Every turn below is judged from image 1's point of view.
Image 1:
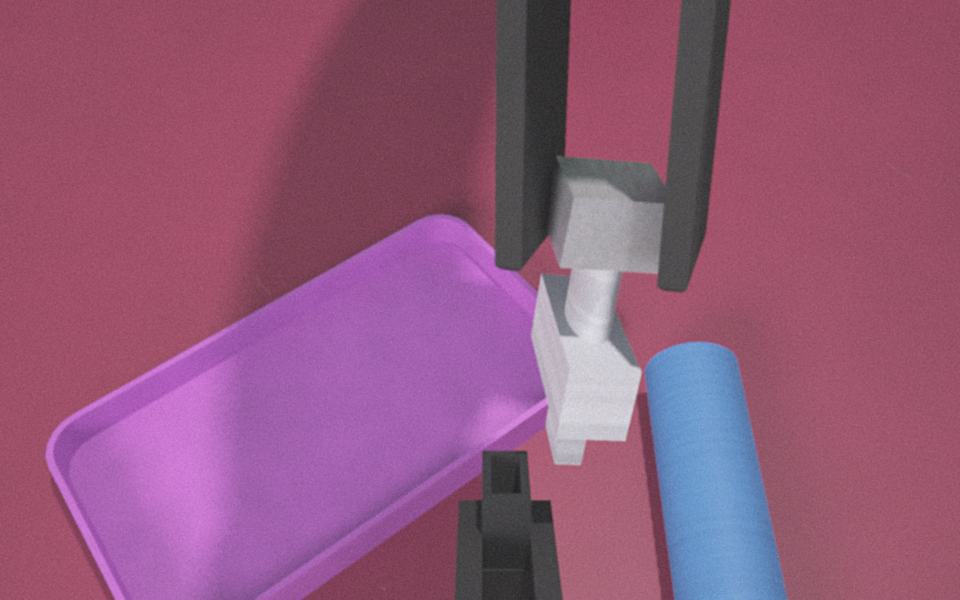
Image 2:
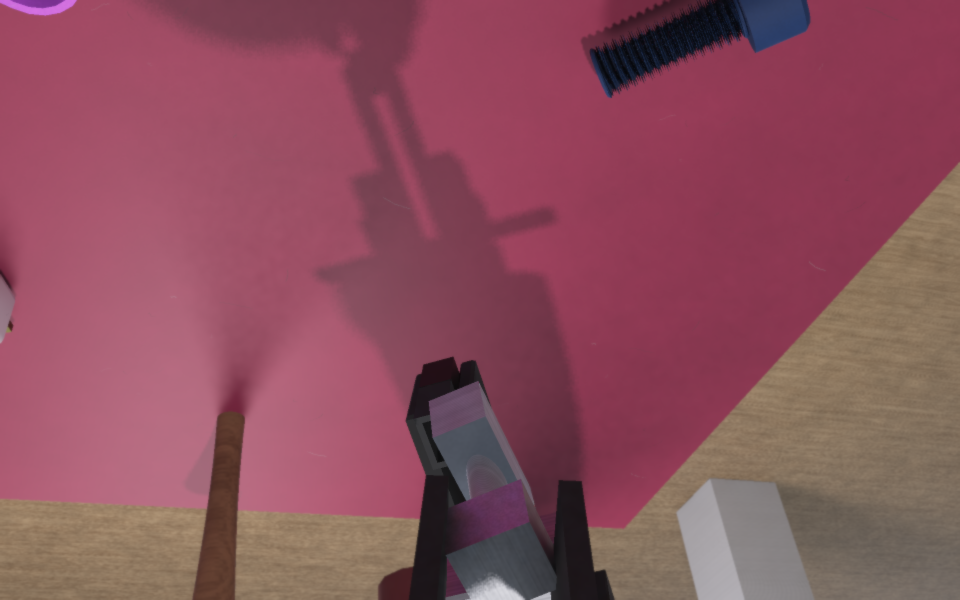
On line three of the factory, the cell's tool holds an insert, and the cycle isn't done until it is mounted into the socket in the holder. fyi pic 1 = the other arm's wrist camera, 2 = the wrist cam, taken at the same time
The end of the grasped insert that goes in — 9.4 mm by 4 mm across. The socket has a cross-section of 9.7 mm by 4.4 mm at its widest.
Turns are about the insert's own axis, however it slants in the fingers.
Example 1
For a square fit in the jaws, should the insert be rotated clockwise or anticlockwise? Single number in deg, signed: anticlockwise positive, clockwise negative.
-24.0
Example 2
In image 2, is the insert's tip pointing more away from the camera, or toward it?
Away
